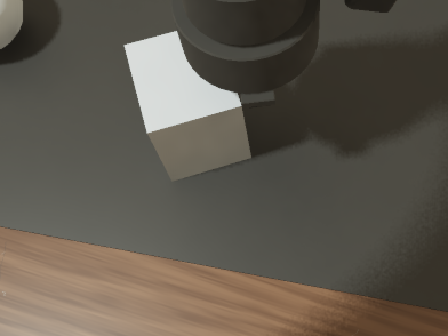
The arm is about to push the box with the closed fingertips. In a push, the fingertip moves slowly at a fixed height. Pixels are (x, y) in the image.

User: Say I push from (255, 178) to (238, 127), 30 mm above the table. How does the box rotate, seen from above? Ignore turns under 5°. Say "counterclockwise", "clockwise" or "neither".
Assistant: counterclockwise
